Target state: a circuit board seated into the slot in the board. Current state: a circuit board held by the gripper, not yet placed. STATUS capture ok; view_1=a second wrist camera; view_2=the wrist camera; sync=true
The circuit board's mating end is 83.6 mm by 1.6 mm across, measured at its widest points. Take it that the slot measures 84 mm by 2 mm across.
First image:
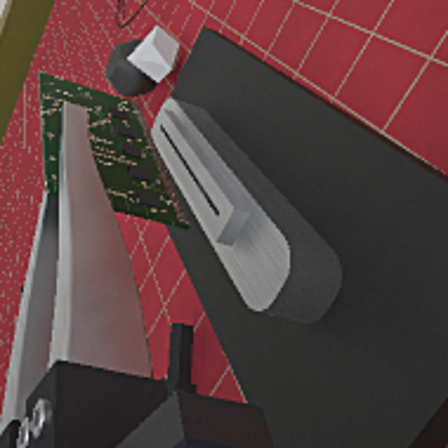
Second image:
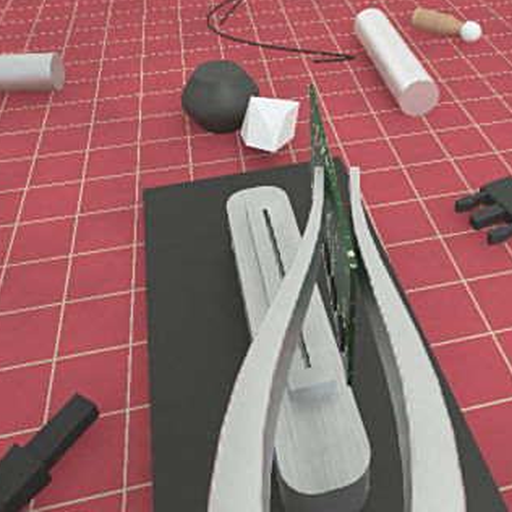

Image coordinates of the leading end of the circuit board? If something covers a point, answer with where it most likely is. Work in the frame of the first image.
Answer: x=158, y=154
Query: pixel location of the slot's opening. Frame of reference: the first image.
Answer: x=184, y=162
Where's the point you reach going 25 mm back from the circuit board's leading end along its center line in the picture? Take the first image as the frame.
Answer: x=102, y=137
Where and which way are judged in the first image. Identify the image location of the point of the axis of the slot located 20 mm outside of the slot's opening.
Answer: x=146, y=150
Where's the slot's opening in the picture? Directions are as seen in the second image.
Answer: x=283, y=277
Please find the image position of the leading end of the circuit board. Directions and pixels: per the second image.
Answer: x=328, y=274
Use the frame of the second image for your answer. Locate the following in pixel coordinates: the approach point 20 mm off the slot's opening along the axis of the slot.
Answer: x=281, y=239
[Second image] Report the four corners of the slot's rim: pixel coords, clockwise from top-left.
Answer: x=263, y=211, x=267, y=210, x=310, y=362, x=304, y=363
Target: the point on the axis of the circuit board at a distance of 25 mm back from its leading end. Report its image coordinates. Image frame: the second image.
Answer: x=328, y=220
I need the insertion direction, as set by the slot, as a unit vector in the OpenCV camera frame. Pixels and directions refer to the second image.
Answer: [0.00, 0.83, 0.55]
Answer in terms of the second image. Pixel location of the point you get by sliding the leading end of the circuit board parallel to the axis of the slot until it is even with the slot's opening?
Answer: x=329, y=326
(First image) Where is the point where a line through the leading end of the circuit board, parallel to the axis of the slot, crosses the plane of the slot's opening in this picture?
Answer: x=216, y=172
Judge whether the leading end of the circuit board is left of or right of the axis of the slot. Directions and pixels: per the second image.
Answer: right
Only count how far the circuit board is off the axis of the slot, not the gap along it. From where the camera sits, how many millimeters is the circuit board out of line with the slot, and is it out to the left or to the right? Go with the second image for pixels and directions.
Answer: 16 mm, to the right
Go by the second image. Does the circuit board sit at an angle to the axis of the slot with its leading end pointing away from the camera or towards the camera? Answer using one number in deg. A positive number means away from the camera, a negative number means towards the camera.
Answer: 2
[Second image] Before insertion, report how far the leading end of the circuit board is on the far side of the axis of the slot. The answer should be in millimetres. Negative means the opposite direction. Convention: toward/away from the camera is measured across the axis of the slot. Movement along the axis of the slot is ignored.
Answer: -25
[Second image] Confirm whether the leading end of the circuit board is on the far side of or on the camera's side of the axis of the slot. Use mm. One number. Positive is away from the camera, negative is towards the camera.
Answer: -25
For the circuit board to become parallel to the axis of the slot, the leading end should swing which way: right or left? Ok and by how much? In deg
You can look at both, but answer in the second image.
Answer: 0°
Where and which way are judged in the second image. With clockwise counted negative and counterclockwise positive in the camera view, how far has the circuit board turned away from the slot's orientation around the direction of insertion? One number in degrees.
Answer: -7°
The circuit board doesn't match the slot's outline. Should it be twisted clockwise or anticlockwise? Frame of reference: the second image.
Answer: anticlockwise
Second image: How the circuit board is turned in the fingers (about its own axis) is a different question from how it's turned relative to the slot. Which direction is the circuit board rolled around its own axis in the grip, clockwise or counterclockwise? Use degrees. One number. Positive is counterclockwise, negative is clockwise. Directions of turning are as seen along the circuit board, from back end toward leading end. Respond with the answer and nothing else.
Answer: 9
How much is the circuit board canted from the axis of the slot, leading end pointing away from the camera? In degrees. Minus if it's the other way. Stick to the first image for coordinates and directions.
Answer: 2
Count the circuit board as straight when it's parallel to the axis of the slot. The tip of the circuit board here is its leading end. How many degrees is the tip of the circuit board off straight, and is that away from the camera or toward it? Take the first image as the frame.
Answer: 2°, away from the camera
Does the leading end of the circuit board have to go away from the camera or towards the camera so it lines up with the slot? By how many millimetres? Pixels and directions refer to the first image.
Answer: 30 mm away
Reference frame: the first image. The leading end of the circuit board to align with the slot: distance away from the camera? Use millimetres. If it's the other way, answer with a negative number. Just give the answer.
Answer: 30
